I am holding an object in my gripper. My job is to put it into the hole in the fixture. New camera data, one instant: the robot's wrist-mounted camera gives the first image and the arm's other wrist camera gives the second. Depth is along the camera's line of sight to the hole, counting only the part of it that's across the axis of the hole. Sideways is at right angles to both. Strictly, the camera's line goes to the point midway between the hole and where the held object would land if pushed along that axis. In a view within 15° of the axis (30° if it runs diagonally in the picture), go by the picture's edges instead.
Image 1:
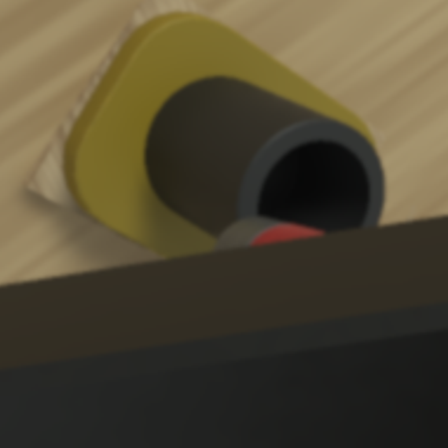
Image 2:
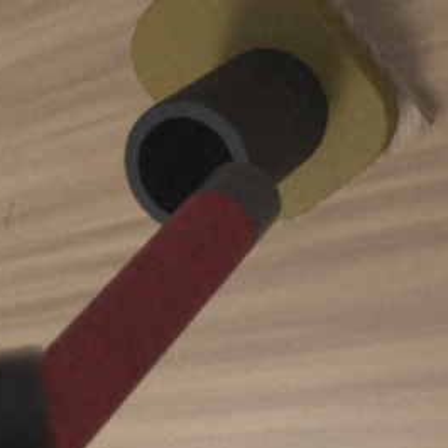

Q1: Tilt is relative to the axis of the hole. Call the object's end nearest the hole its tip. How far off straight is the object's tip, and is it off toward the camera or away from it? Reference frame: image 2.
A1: 7°, toward the camera

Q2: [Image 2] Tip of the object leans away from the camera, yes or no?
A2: No

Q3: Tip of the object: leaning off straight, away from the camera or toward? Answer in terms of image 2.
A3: Toward

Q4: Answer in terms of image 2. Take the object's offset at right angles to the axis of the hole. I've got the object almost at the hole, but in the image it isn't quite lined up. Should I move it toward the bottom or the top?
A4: top

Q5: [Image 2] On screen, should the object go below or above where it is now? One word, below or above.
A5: above

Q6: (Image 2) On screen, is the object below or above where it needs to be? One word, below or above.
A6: below

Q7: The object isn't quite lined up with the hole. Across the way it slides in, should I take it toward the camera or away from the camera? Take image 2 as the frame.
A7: away

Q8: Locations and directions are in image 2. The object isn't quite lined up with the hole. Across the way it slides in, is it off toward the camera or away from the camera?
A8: toward

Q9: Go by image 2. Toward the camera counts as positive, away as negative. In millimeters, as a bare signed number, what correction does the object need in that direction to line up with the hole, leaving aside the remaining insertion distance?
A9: -13.5

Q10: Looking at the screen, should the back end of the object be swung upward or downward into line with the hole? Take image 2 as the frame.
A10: upward
